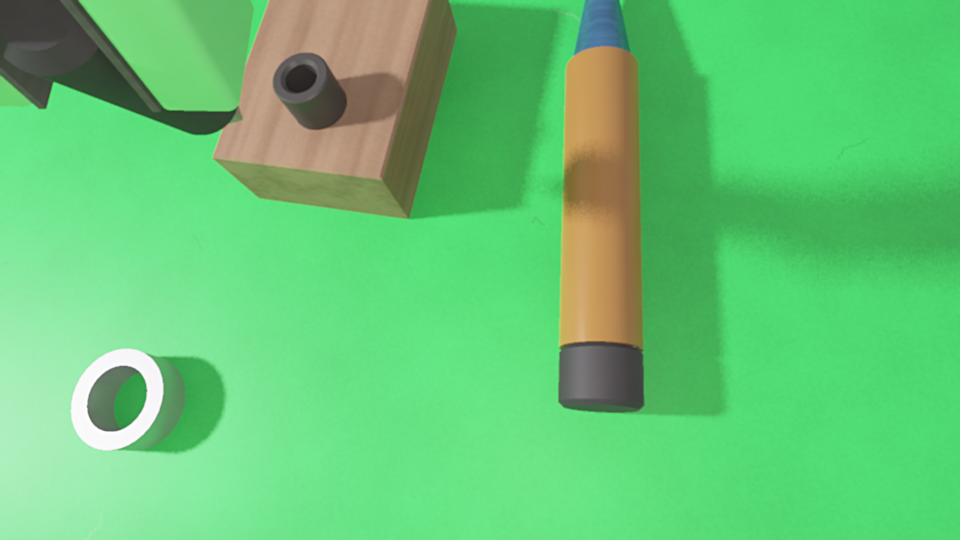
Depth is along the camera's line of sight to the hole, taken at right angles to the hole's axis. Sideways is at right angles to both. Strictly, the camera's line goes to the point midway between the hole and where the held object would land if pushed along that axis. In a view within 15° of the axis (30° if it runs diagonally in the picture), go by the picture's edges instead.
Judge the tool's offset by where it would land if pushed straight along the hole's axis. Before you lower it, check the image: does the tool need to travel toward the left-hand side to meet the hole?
No

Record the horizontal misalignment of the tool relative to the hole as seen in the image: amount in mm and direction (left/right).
14.4 mm left

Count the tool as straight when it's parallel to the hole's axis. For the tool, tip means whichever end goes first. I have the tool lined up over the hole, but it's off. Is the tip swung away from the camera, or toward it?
Away from the camera.

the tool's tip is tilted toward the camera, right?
no

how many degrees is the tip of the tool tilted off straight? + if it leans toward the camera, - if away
-22°

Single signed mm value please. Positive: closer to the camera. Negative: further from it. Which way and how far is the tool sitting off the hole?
7.0
